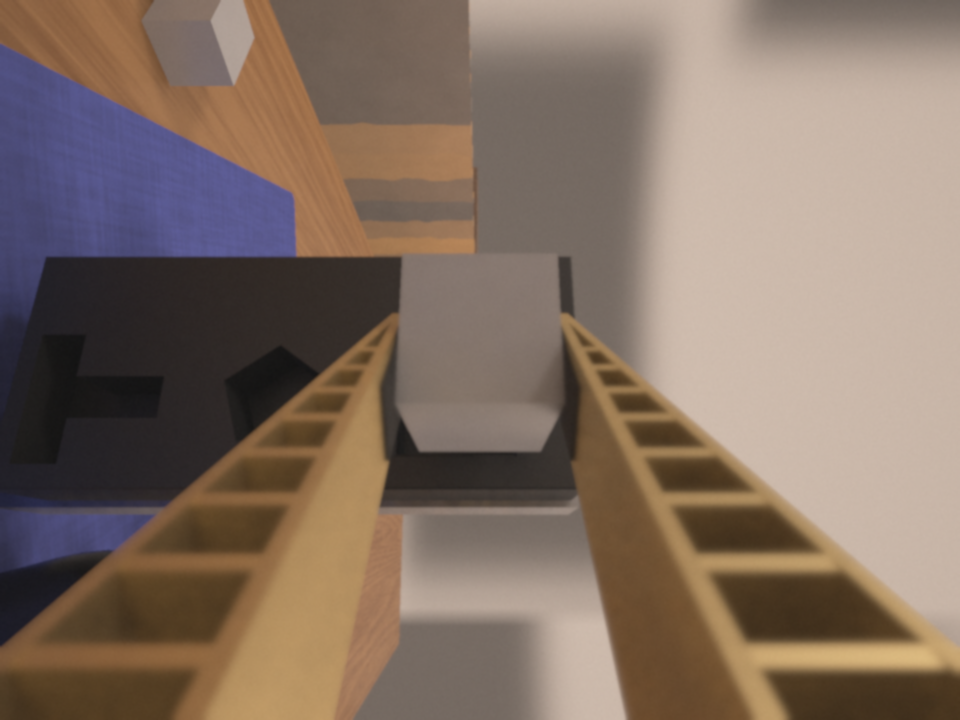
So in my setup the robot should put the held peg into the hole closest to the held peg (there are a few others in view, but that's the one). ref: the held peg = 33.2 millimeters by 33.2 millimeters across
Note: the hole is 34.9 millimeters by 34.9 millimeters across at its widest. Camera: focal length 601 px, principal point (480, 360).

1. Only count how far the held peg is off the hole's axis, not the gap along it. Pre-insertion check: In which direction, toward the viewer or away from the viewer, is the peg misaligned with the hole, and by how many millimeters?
Toward the viewer, 3.2 mm

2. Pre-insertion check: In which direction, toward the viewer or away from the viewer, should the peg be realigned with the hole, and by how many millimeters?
Away from the viewer, 3.2 mm

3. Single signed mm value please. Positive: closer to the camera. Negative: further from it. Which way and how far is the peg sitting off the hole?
3.2

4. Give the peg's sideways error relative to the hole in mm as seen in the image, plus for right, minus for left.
+7.3 mm

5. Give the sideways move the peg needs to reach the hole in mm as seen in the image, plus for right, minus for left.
-7.3 mm

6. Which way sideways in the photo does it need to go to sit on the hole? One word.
left
